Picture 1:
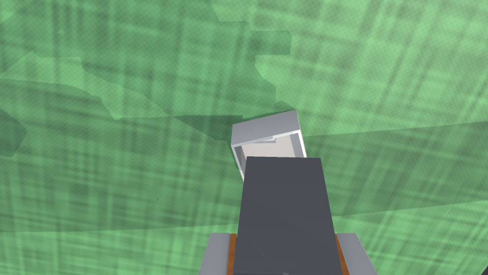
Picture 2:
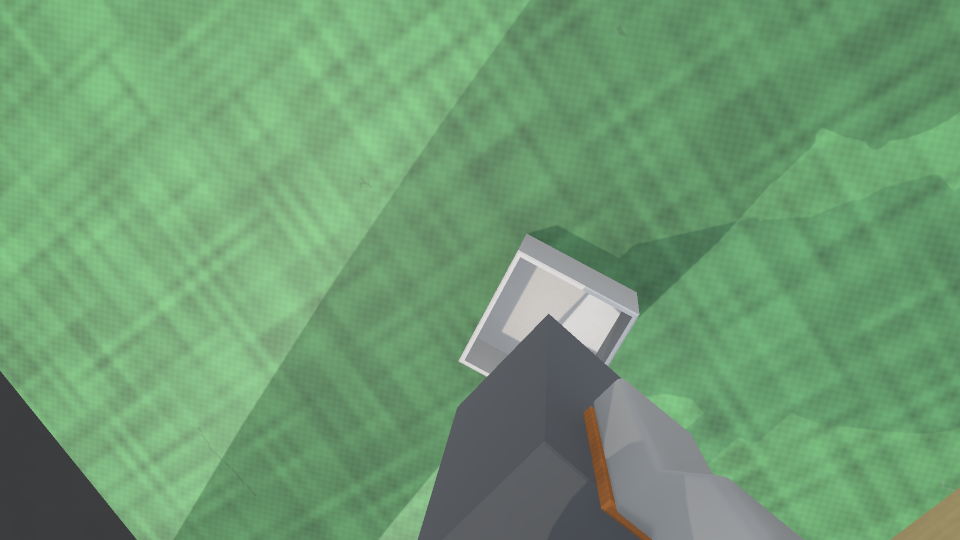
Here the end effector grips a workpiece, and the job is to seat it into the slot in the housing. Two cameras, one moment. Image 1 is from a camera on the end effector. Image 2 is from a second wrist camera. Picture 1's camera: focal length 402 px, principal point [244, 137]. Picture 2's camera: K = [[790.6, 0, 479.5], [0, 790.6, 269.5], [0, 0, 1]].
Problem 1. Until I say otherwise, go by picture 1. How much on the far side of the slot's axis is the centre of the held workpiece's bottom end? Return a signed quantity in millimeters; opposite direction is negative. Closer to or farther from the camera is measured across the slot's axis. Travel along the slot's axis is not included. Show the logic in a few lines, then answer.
Picture 1: tip at [282, 186], slot at [273, 166]
Picture 2: tip at [552, 404], slot at [546, 339]
Let g be the gap along the axis, d the offset away from picture 1's camera, and s the offset to the right in picture 1
s ≈ 3.4 mm
In picture 1 it looks 9.2 mm out along the axis: 0.58 g + 0.82 d - 0.01 s = 9.2
In picture 2 it looks 4.8 mm across the axis (right is positive): -0.91 d - 0.42 s = 4.8
Solving: g = 25.6 mm, d = -6.8 mm
Answer: -6.8

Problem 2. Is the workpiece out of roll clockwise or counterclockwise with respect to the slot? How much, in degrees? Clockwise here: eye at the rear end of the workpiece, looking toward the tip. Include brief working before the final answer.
Across its tip, its midline runs from [247, 185] to [317, 187]
Matched to the slot, that would run from [248, 193] to [317, 180]
So it's rolled about 15° clockwise
Answer: clockwise, 15°

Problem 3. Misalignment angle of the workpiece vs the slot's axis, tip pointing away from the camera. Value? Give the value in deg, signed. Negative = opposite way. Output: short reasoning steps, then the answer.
If it were straight, the workpiece would be seen about 38° from end-on
It's seen about 35° from end-on
Its rear end leans 38 - 35 = 3° toward the camera, so its tip points away from the camera
Answer: 3

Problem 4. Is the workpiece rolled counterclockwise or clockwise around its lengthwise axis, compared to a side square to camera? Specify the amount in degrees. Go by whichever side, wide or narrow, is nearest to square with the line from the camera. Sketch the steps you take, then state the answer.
Across its tip, its midline runs from [247, 185] to [317, 187]
Square to the camera, that would run from [247, 187] to [317, 186]
So it's rolled about 3° clockwise
Answer: clockwise, 3°

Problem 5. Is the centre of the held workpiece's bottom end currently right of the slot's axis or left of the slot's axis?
right

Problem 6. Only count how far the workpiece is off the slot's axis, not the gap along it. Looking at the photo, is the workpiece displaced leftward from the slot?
No

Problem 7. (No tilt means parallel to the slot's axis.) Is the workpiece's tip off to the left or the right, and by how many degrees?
The right, 2°
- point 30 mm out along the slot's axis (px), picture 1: [276, 205]
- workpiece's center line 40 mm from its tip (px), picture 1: [284, 253]
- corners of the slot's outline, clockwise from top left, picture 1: [233, 147], [298, 132], [310, 184], [251, 196]
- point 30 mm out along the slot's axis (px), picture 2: [535, 383]
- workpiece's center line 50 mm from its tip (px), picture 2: [551, 525]
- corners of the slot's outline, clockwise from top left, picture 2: [520, 257], [632, 317], [571, 418], [464, 360]
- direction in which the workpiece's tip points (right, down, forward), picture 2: [0.09, -0.24, 0.97]
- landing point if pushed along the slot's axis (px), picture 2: [559, 364]
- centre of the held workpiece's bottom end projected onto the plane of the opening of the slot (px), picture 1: [279, 154]

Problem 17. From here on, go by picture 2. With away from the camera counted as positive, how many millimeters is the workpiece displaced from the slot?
6.1 mm

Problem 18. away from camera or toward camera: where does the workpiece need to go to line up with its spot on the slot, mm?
toward camera, 6.1 mm

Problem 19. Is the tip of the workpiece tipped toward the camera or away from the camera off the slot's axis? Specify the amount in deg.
away, 1°
